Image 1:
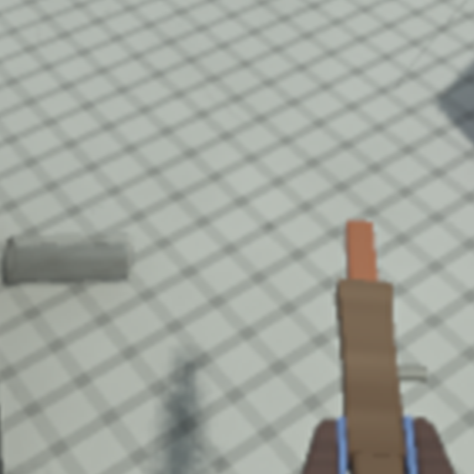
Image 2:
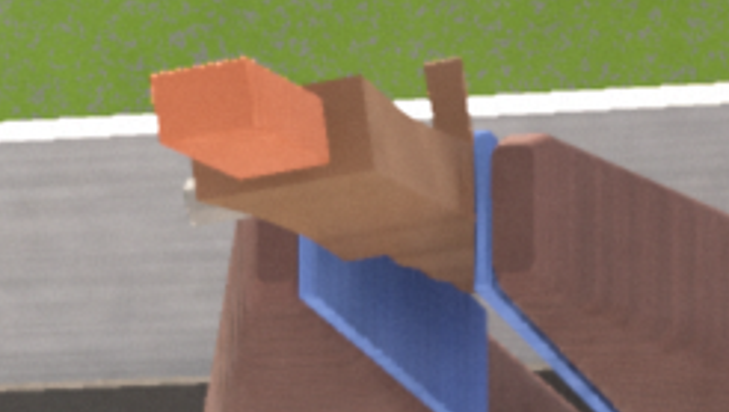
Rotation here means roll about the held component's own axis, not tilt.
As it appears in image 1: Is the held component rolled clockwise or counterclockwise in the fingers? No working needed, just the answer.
clockwise
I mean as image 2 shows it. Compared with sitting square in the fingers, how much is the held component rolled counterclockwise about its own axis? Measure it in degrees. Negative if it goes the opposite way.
7
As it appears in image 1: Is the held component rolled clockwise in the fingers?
yes
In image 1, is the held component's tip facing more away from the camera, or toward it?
away
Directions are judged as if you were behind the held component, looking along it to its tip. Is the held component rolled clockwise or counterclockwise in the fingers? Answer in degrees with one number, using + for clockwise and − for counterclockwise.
7
